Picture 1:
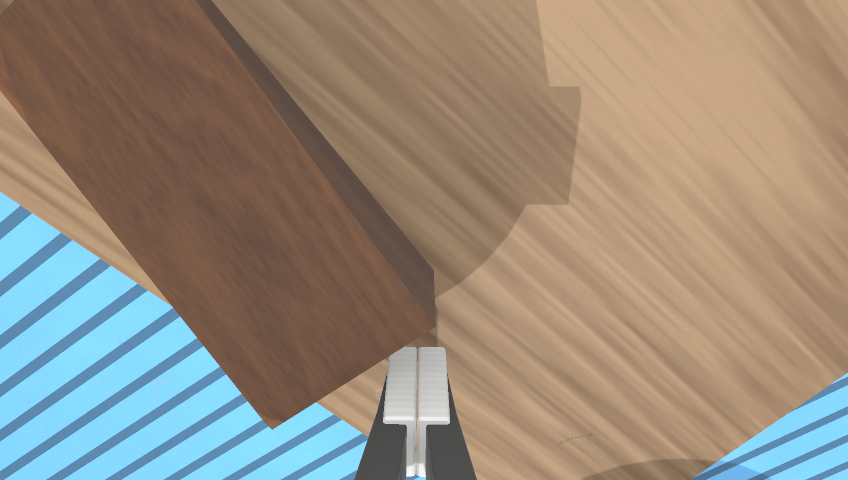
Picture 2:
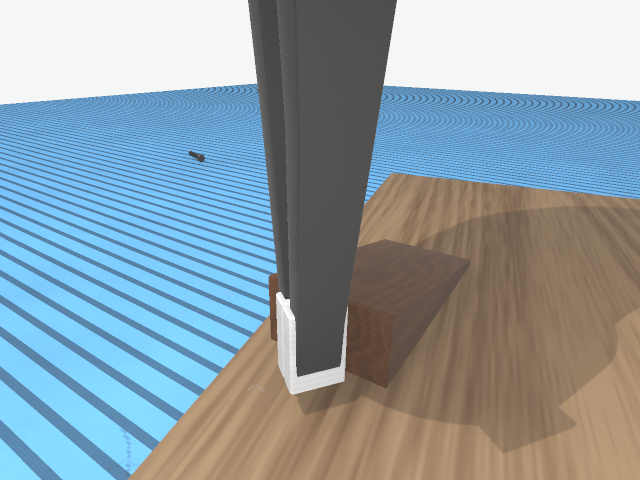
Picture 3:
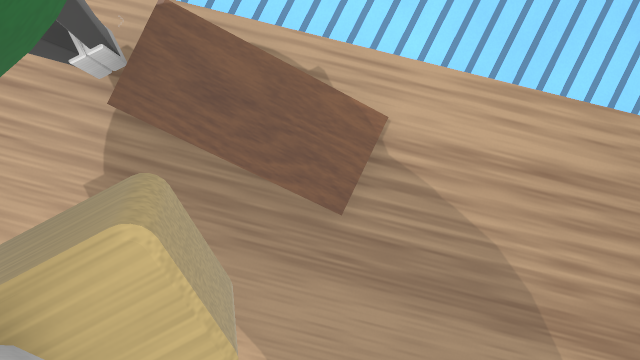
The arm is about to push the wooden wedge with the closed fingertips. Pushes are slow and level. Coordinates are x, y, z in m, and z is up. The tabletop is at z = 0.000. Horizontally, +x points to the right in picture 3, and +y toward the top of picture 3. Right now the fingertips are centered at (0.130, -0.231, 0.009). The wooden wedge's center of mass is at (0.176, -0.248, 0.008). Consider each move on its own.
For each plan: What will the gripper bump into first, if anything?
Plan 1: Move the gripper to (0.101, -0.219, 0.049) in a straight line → Nothing
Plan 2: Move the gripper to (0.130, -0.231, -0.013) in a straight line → The table
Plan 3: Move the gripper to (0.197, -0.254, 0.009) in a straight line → The wooden wedge
